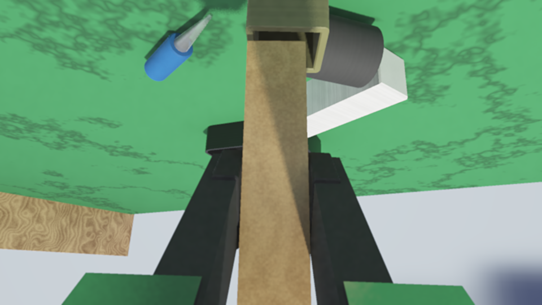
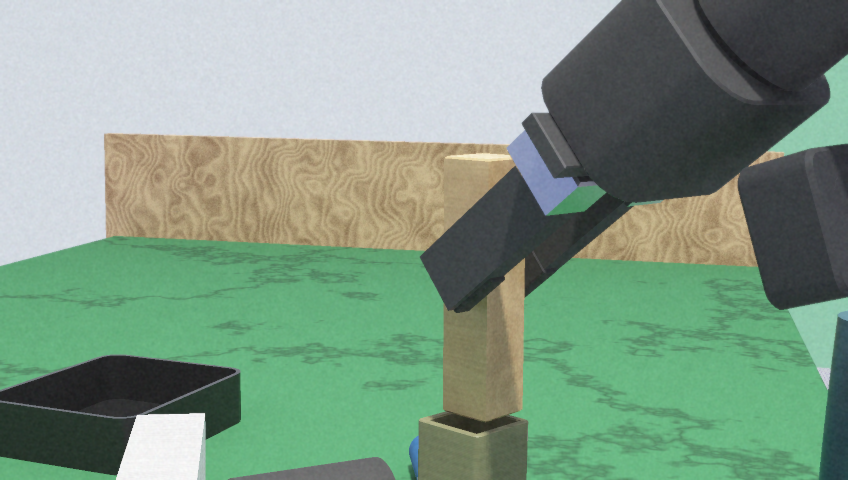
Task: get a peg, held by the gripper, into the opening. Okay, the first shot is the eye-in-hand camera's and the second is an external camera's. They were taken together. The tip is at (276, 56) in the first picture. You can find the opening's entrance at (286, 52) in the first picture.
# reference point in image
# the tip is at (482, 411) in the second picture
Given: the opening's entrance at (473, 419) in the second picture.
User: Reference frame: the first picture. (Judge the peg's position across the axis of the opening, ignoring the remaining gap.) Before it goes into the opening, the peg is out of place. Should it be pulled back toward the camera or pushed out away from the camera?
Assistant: Pushed out
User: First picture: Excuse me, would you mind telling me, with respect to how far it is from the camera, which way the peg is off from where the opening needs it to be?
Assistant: Too near the camera
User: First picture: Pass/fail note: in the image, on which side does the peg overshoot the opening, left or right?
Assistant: Left
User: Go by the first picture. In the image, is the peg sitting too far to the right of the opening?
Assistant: No
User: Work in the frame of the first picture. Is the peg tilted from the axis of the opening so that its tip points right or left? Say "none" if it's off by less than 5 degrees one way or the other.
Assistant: none
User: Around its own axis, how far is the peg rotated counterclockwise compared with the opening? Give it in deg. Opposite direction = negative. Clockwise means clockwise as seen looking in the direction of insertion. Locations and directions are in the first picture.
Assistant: 0
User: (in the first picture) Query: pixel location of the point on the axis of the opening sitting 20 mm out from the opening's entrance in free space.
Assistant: (285, 97)
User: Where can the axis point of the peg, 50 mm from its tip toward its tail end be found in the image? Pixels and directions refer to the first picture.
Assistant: (275, 180)
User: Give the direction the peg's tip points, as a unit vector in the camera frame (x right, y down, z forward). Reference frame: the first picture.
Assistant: [0.01, -0.95, 0.32]
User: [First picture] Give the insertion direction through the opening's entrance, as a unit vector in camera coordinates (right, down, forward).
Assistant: [0.03, -0.95, 0.32]
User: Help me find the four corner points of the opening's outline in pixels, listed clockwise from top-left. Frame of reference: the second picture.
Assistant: (428, 419), (470, 407), (519, 420), (476, 433)
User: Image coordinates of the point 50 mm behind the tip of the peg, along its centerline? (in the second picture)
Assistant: (484, 279)
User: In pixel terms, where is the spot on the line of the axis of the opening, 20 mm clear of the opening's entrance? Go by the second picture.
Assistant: (474, 367)
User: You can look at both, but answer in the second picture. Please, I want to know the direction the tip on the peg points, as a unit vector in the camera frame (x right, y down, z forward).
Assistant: [0.00, 0.99, 0.15]
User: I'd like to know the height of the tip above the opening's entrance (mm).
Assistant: 2.7 mm
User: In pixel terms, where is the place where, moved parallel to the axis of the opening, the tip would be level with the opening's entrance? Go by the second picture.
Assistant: (482, 418)
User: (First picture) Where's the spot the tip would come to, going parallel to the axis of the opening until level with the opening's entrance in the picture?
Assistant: (276, 50)
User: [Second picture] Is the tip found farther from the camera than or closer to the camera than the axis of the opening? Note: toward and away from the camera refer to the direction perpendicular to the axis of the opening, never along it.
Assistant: Farther
